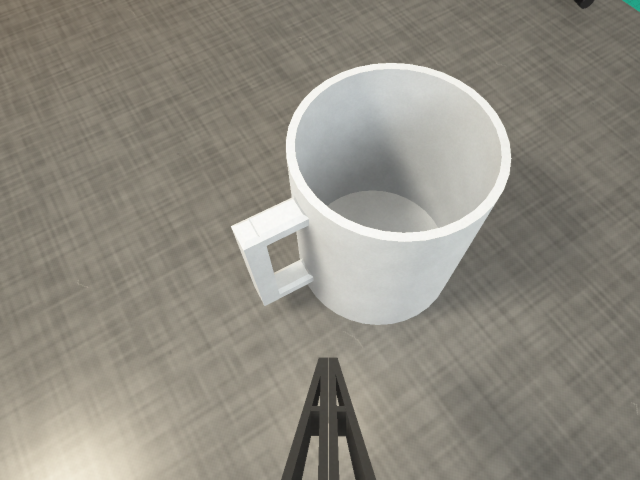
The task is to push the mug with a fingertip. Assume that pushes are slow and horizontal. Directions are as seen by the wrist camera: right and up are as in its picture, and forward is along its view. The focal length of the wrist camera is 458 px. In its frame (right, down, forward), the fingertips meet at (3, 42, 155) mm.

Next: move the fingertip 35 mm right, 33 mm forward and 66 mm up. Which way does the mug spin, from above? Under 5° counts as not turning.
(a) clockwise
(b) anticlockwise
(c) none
b

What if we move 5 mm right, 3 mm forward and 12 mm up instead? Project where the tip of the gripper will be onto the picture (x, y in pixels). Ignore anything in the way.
(341, 327)

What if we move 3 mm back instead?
(328, 365)
